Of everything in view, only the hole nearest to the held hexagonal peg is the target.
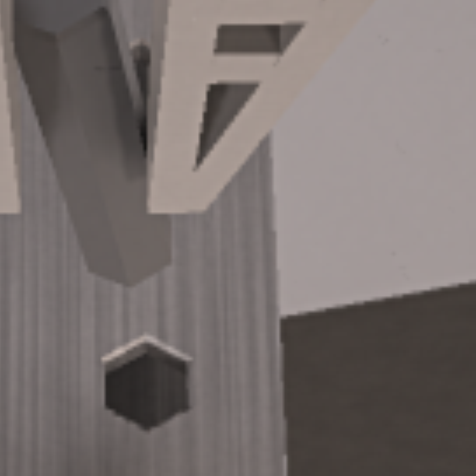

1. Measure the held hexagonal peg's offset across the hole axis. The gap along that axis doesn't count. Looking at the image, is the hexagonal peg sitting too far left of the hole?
Yes
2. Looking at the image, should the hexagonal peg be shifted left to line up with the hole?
No
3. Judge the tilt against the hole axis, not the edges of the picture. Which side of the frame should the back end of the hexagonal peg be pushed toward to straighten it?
Right
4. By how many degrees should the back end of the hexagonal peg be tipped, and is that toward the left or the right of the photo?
11.4°, toward the right.
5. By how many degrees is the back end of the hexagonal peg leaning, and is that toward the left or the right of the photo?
11.4°, toward the left.
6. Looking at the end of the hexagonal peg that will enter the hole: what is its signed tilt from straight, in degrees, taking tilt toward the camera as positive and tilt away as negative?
5.1°
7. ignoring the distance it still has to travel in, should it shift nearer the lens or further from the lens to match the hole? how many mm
nearer the lens, 2 mm
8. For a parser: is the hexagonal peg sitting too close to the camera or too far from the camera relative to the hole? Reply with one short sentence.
It is too far from the camera.
